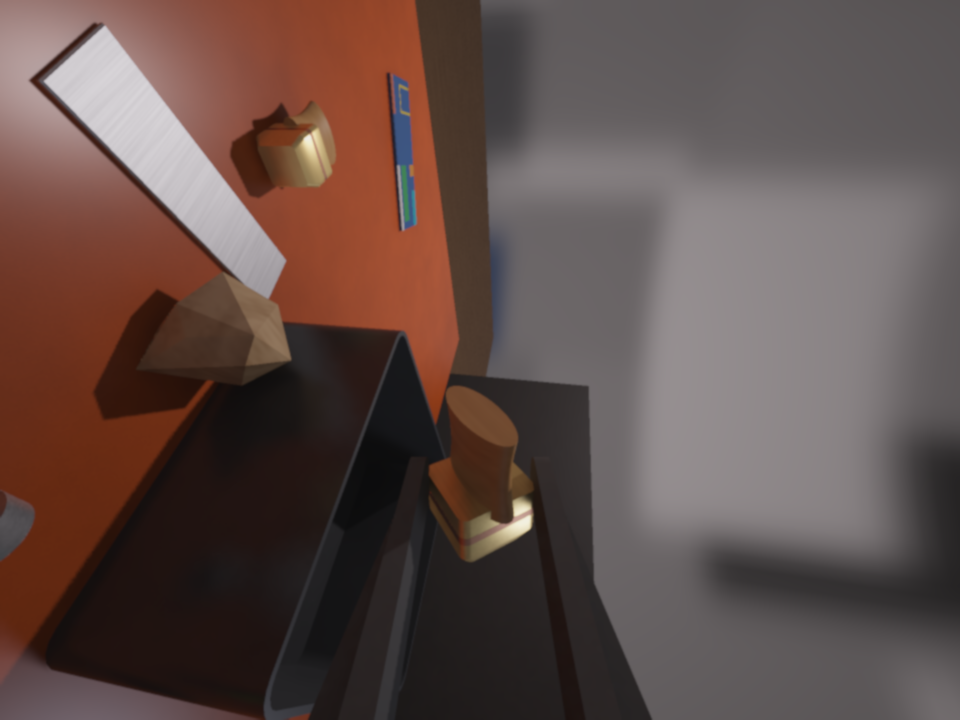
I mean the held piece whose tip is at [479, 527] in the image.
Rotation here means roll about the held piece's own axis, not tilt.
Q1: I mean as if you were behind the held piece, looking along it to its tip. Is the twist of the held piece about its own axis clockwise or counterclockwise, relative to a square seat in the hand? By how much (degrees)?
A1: Counterclockwise, 30.2°

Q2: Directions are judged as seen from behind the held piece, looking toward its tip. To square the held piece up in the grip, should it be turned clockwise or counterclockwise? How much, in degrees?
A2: Clockwise, 30.2°

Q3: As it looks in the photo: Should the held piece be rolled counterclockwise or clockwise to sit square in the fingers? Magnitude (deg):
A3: Clockwise, 30.2°
